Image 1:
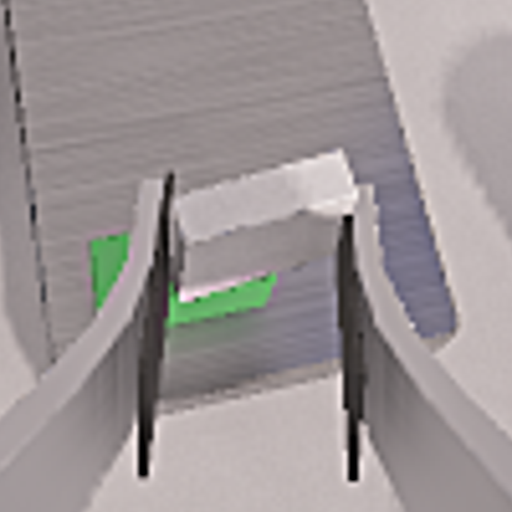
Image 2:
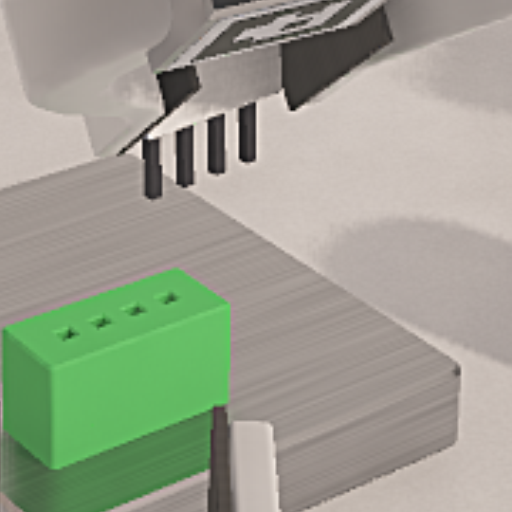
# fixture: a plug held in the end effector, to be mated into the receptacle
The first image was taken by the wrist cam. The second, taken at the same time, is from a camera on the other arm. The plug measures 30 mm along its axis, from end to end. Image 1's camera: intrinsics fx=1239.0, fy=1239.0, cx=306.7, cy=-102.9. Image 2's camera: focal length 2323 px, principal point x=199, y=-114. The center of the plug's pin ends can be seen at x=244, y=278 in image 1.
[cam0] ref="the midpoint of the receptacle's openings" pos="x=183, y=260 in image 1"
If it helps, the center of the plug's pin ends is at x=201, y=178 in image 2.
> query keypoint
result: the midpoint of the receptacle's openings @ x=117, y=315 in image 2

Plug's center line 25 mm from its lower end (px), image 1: x=262, y=211
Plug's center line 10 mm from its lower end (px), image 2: x=199, y=100
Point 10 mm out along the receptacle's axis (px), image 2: x=117, y=243
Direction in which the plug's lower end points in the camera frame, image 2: [0.02, 0.96, 0.29]
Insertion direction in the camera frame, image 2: [-0.01, 0.94, 0.33]
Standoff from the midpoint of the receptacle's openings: 21 mm
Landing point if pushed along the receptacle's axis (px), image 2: x=199, y=334
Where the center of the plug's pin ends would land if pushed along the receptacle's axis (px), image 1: x=231, y=316
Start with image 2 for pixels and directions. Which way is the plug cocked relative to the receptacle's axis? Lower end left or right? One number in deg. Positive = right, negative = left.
+2
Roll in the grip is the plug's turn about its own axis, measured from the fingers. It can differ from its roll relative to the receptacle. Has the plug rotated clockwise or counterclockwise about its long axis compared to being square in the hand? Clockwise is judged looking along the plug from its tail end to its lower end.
Counterclockwise
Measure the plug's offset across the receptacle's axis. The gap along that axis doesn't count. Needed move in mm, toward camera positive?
-5 mm
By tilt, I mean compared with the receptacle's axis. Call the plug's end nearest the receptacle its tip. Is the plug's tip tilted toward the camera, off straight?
Yes.
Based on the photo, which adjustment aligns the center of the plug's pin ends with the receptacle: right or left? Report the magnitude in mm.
Left, 10 mm
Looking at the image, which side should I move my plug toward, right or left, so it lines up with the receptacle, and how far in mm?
Left, 10 mm
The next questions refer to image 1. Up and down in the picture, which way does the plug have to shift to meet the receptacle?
Up
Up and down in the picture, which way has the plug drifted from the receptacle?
Down
